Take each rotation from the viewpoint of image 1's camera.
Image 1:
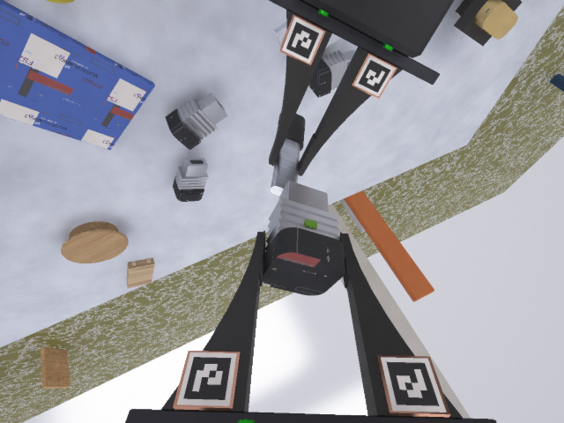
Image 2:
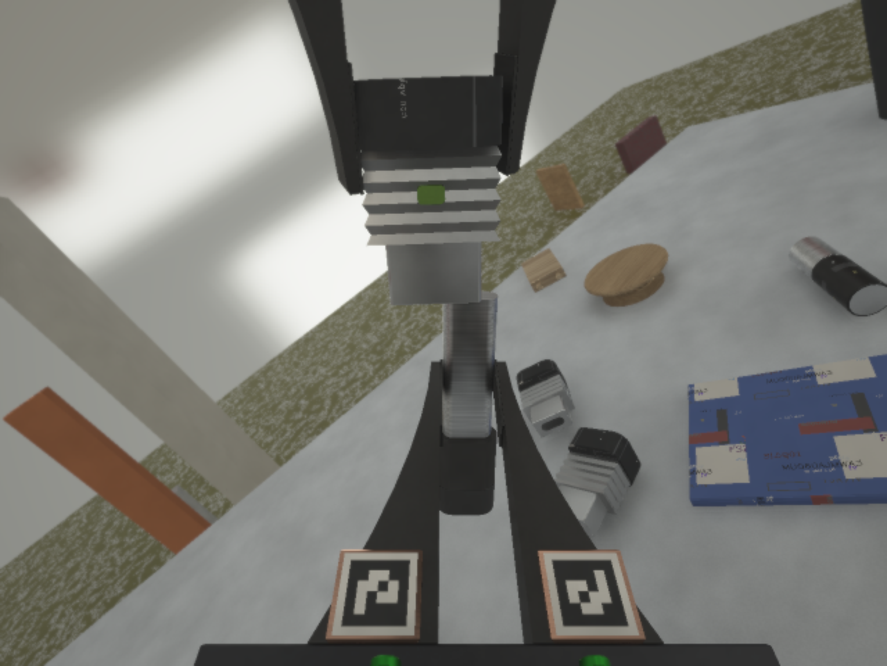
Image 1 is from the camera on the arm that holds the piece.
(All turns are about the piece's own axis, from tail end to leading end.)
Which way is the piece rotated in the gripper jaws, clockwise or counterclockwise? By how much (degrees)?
21.6° clockwise
